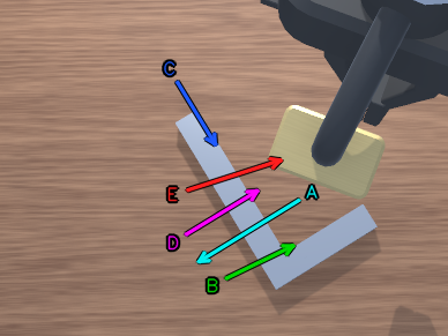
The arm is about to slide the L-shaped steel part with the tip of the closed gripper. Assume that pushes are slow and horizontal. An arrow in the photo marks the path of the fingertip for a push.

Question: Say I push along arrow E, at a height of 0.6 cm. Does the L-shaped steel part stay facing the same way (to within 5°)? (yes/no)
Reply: no

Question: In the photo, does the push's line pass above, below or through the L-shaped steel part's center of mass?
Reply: Above it

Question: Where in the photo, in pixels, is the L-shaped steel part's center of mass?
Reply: [266, 212]

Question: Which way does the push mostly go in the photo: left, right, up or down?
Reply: right
